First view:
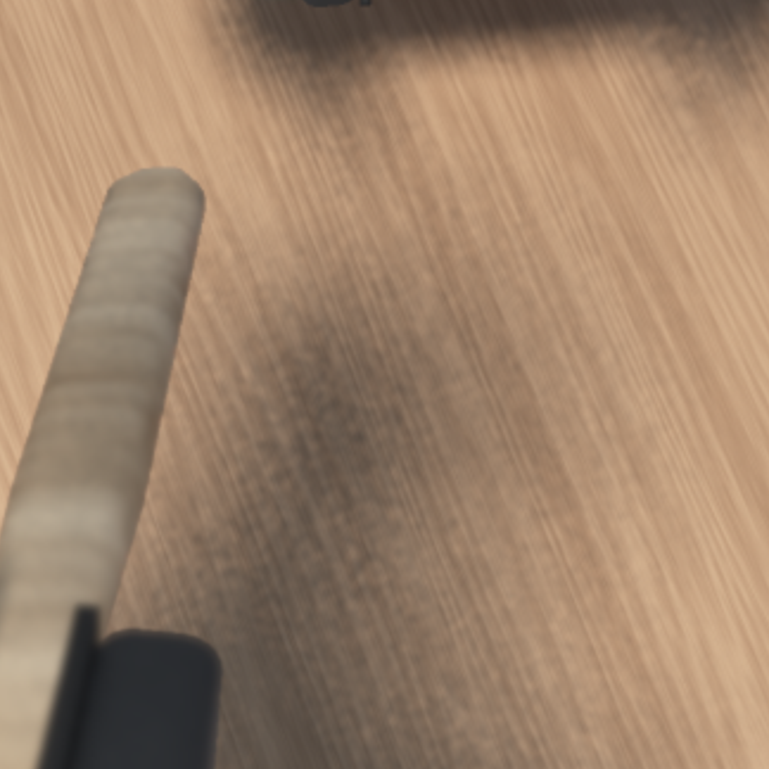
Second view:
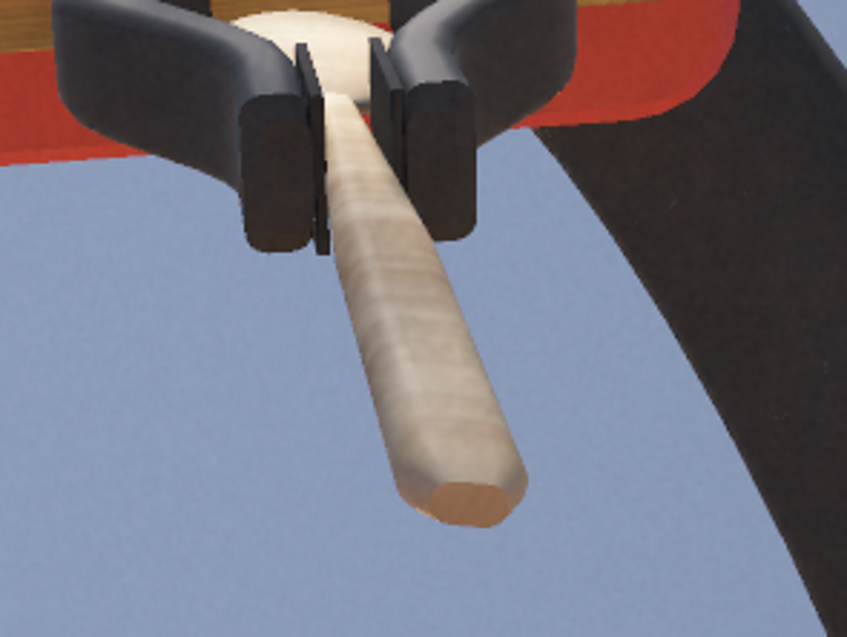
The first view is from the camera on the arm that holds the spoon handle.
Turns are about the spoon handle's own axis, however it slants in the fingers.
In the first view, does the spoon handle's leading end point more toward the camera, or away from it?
Away
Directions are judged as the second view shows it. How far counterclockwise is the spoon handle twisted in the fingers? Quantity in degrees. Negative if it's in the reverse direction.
-9.2
